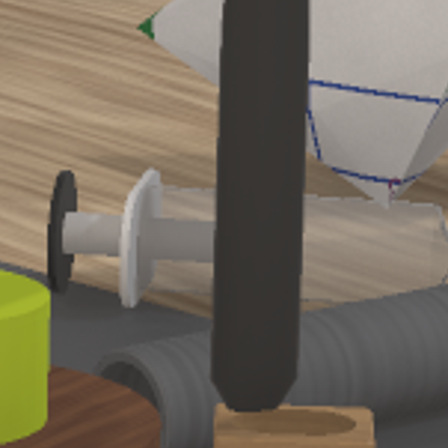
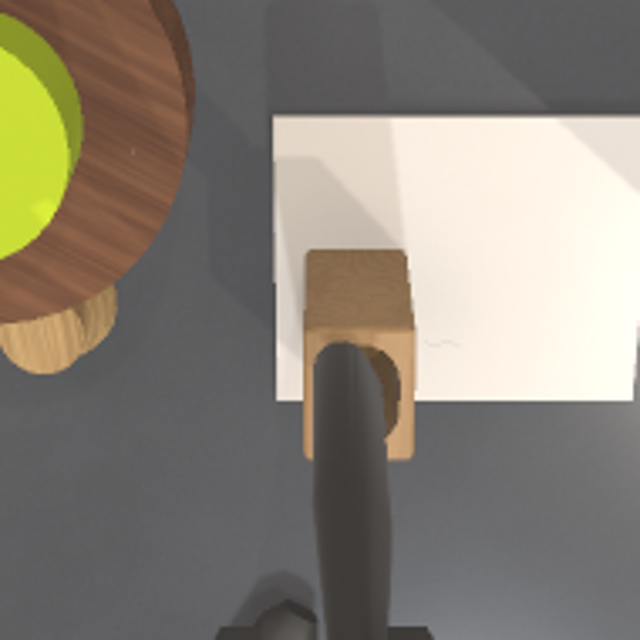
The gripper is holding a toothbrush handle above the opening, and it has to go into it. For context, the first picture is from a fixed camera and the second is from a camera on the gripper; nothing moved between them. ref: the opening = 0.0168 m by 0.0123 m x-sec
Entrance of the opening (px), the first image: [293, 421]
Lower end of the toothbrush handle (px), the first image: [253, 406]
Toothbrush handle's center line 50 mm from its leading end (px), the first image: [265, 34]
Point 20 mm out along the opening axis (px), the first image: [299, 274]
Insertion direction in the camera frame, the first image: [-0.03, 0.99, 0.13]
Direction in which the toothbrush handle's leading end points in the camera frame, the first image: [-0.03, 0.99, 0.13]
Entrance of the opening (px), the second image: [359, 396]
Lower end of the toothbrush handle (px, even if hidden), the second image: [348, 368]
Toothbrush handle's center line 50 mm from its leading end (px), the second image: [352, 521]
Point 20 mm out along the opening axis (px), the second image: [361, 452]
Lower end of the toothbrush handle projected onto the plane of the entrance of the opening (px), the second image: [347, 362]
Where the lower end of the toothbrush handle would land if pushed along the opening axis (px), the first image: [252, 424]
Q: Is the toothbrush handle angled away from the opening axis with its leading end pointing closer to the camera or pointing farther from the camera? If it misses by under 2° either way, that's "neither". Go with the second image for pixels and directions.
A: neither
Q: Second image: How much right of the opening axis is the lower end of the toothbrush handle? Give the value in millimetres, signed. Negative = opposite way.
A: -1.5
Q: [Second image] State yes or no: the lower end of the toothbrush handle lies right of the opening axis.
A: No
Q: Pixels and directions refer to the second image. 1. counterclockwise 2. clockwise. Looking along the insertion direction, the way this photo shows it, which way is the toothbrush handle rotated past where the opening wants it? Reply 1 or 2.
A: 1
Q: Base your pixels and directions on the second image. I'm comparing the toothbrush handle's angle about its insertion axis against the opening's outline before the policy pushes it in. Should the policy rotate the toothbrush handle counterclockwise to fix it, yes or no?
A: No.
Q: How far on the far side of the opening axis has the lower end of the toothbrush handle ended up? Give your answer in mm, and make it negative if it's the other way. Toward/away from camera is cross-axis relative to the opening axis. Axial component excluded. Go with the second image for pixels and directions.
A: -5.6
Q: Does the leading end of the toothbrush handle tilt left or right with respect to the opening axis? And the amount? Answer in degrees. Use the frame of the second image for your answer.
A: 0°
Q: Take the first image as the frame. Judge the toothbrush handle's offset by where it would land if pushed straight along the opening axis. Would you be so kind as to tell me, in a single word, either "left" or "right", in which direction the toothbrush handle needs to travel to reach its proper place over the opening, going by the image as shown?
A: right
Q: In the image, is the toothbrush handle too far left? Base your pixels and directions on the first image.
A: Yes
